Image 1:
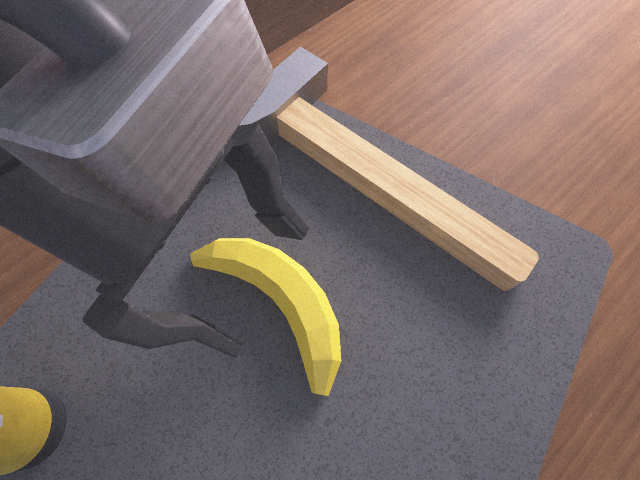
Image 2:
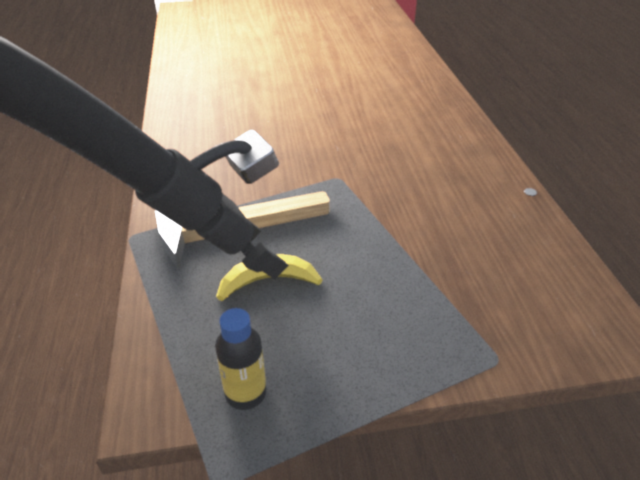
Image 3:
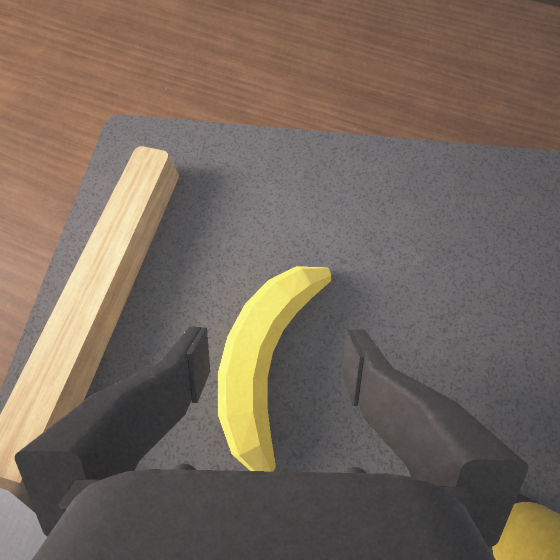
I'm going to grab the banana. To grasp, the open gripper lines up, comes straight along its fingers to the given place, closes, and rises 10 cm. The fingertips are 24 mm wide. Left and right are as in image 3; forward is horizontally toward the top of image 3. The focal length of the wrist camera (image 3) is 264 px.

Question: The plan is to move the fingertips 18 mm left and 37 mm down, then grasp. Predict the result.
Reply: It's held firmly, and lifts cleanly.

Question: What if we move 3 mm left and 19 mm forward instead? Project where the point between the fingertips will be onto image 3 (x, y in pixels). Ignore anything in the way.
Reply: (271, 310)

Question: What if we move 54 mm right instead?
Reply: (390, 350)

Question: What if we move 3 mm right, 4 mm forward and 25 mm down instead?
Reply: (282, 344)

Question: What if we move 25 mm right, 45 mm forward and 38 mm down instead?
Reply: (315, 282)

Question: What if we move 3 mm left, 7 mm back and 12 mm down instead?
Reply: (269, 365)

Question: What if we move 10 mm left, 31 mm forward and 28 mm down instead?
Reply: (260, 299)

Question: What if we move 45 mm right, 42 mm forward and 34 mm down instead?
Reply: (348, 284)

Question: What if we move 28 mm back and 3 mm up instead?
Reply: (275, 420)
